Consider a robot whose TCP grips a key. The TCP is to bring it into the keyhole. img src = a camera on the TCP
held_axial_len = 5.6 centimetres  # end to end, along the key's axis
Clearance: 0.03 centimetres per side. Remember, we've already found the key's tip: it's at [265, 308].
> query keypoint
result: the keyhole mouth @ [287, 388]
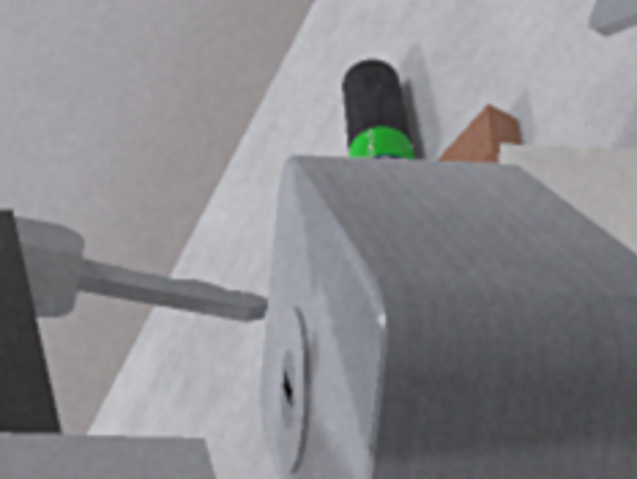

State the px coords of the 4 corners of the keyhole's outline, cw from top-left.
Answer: [285, 370], [292, 389], [290, 407], [283, 387]
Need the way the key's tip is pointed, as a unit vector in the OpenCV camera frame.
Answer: [0.98, 0.18, -0.03]
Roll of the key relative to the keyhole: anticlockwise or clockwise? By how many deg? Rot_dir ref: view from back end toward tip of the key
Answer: Unclear from this view: somewhere between 11 deg clockwise and 17 deg anticlockwise. I'd look again from closer, or from another side.
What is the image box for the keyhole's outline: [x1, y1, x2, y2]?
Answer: [283, 370, 292, 407]
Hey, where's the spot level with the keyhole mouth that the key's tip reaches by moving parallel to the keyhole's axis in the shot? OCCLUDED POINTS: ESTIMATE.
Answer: [310, 310]
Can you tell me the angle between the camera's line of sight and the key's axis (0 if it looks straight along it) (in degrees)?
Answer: 80 deg
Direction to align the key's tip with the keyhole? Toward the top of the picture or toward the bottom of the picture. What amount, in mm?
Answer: down, 12.4 mm
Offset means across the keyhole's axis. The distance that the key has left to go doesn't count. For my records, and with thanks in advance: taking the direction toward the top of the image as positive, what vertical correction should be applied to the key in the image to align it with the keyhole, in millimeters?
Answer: -12.4 mm
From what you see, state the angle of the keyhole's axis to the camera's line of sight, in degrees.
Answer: 80 deg
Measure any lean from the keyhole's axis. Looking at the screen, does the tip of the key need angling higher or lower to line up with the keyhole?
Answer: Higher
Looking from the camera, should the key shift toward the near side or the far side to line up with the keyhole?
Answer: Far side
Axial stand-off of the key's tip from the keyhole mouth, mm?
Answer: 6.8 mm
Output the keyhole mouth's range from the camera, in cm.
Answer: 21.1 cm
